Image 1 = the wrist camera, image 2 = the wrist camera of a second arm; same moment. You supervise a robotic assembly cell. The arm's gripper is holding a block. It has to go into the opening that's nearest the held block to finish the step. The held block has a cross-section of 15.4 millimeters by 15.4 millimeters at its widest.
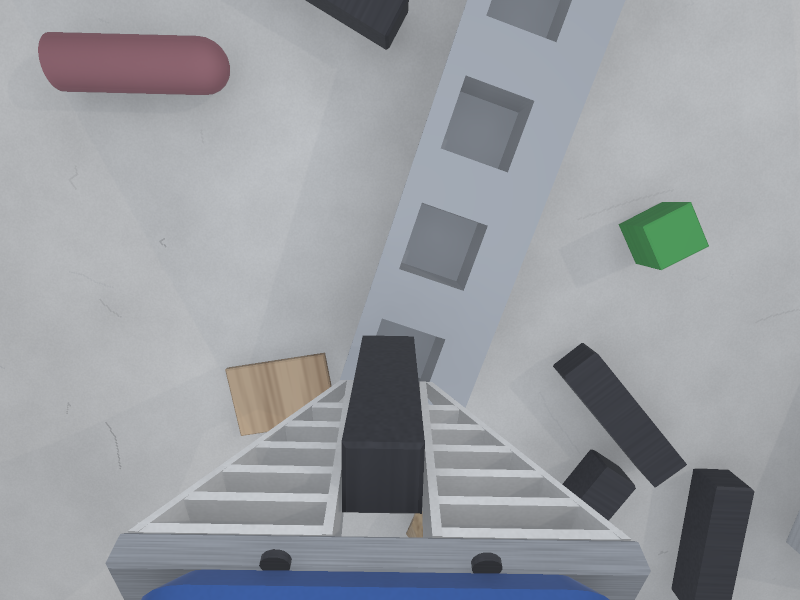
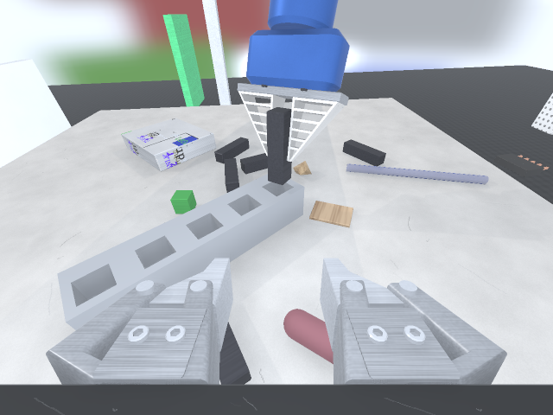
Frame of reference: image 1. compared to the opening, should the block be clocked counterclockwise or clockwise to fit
clockwise
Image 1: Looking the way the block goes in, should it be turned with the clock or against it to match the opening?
With it
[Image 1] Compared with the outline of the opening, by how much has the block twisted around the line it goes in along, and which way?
Anticlockwise, 18°.
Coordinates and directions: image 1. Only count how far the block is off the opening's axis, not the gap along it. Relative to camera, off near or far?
Near
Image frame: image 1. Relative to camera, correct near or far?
Far
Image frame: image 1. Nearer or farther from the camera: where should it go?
farther
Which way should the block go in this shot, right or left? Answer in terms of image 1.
It should go right.
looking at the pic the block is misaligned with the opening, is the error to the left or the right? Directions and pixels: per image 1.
to the left
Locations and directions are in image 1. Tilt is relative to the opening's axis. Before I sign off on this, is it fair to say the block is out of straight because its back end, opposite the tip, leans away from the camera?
Yes
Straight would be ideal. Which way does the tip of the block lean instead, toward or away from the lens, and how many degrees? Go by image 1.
Toward the lens, 4°
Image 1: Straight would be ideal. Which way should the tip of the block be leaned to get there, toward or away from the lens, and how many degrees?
Away from the lens, 4°
